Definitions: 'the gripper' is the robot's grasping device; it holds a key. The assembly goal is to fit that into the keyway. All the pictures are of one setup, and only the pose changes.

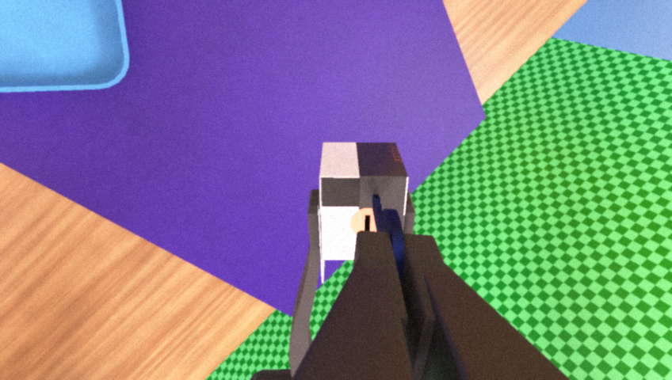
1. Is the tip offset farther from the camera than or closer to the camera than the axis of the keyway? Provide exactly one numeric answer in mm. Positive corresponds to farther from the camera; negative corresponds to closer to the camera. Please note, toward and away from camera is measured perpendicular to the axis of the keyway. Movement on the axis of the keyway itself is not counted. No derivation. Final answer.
-11.1
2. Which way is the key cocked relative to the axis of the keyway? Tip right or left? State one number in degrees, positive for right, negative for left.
-1
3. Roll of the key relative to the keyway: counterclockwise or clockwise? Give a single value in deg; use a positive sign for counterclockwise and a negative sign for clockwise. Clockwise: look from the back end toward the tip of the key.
-4
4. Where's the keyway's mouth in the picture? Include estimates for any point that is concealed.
[367, 223]

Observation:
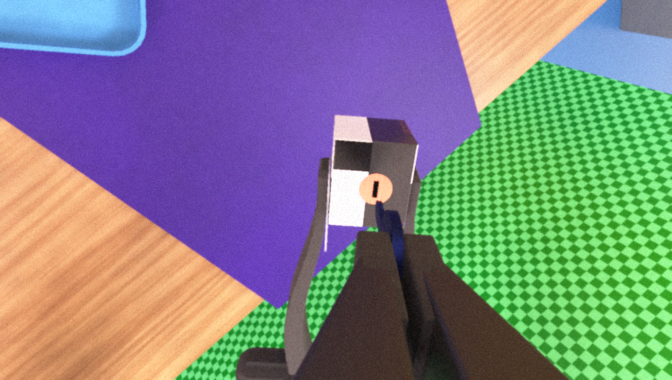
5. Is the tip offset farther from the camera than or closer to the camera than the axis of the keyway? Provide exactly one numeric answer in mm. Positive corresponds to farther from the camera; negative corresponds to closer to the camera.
0.0
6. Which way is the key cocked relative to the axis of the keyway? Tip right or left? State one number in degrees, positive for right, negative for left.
0
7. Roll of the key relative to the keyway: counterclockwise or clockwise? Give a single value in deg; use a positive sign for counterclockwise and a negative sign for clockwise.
0
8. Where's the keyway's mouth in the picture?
[375, 189]

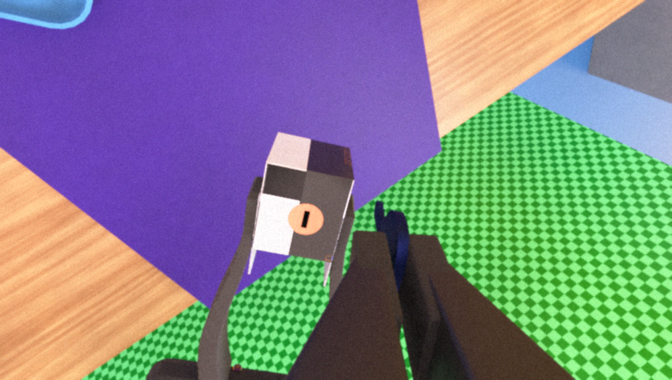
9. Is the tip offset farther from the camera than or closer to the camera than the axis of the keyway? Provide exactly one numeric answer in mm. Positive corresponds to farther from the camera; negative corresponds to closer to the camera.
-5.2
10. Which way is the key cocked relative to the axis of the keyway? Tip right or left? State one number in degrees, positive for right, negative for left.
1
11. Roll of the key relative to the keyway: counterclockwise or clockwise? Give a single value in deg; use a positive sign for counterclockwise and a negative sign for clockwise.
1
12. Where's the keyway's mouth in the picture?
[305, 219]

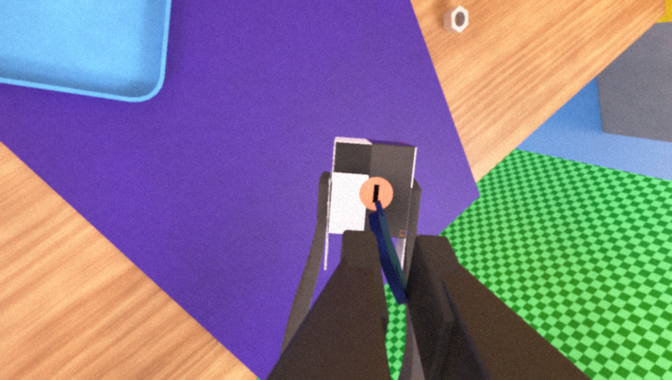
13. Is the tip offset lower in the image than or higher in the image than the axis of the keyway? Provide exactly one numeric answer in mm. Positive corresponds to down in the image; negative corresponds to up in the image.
1.4
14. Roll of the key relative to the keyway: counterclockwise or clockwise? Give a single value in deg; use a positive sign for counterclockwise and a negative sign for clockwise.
26
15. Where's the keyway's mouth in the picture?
[375, 193]
